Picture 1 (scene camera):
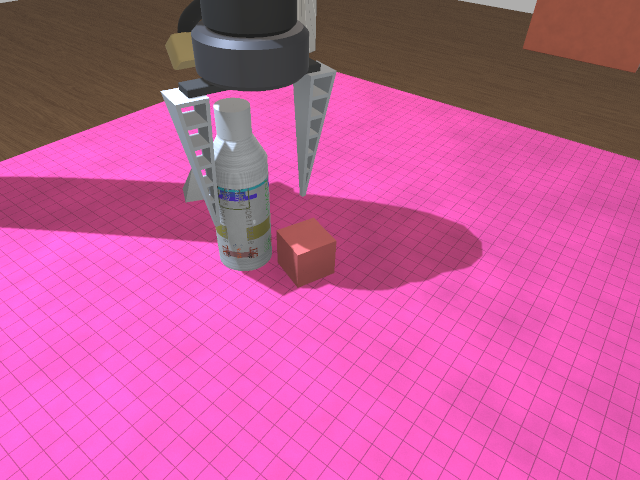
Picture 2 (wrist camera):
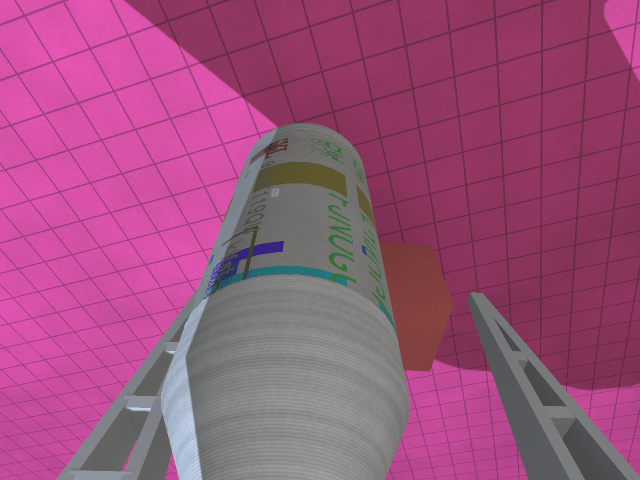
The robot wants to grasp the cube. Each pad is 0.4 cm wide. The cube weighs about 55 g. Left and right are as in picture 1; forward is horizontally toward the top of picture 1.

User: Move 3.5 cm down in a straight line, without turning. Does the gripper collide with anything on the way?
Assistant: Yes
